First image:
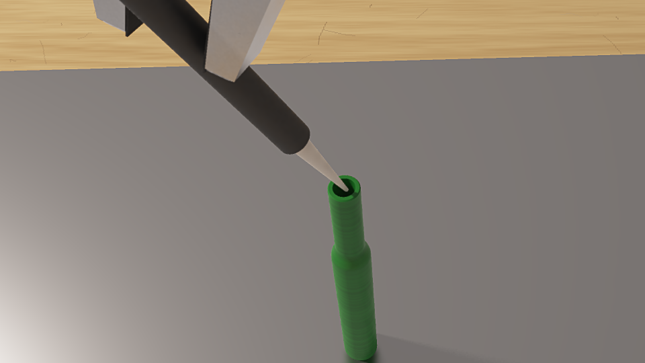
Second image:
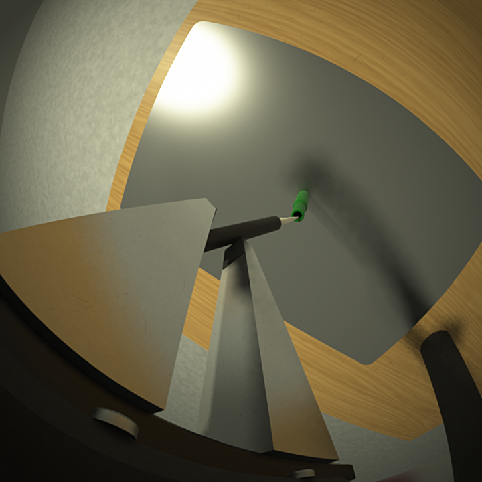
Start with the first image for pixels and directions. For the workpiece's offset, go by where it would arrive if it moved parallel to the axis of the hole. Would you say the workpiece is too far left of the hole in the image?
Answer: No
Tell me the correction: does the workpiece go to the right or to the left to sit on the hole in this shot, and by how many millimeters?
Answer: To the left, 0.8 millimeters
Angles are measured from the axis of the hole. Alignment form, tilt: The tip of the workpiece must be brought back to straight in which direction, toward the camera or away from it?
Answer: The tip must be brought back 6° toward the camera.
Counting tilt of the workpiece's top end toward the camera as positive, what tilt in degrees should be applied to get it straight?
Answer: -6°
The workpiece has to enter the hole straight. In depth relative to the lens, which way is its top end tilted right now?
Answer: Toward the lens
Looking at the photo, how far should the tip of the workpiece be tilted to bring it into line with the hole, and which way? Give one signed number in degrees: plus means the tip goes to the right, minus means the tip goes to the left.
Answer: -23°
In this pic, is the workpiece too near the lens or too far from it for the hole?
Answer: Too near
